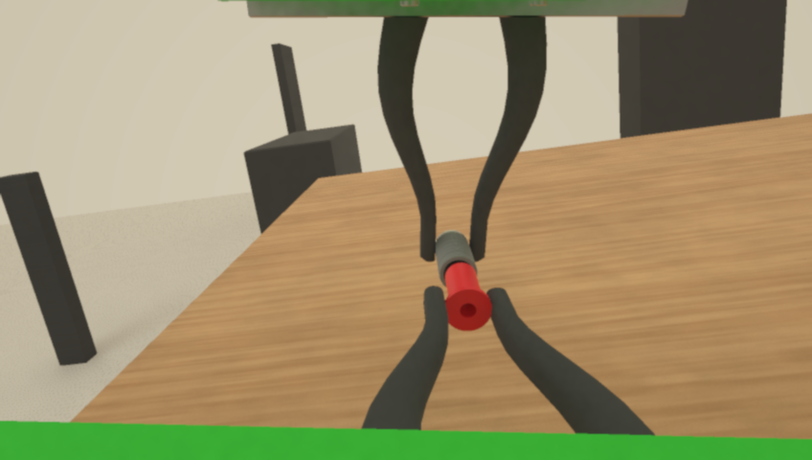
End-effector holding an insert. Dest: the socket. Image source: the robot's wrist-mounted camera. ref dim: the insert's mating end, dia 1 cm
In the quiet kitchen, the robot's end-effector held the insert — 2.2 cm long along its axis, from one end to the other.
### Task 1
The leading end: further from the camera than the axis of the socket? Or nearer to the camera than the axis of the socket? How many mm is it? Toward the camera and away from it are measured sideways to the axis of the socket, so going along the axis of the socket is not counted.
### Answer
nearer, 2.5 mm
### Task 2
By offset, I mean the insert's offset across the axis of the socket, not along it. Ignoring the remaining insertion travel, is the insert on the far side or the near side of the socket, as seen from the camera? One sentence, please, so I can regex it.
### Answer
It is on the near side.
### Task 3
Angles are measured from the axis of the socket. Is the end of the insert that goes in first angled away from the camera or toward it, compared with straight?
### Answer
toward
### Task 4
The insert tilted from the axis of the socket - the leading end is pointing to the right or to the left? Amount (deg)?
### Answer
right, 1°
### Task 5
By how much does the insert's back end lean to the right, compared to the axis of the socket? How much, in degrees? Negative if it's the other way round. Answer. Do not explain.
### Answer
-1
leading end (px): [460, 276]
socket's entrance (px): [458, 273]
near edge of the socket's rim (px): [454, 260]
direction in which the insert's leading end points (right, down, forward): [0.01, -0.34, 0.94]
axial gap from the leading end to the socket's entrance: 8.2 mm
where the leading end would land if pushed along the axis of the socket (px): [458, 266]
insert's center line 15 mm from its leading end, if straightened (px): [466, 297]
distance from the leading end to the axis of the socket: 2.6 mm
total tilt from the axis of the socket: 2°
